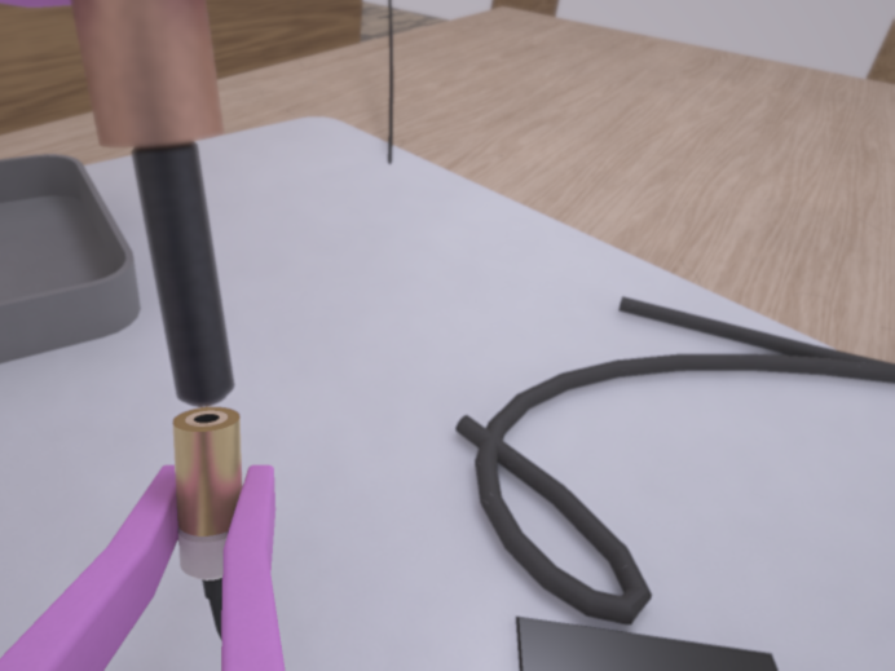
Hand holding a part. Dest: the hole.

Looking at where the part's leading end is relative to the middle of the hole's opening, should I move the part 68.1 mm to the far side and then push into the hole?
No. Tilt the part's back end 6 degrees right and 7 degrees to the far side, pivoting on its tip. Then make that move, and slide it straight in.
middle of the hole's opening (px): (206, 418)
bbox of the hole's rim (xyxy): [193, 413, 219, 423]
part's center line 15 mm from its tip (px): (171, 186)
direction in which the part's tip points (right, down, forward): [0.07, 0.95, 0.32]
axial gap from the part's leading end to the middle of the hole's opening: 28.4 mm
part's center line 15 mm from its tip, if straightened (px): (197, 181)
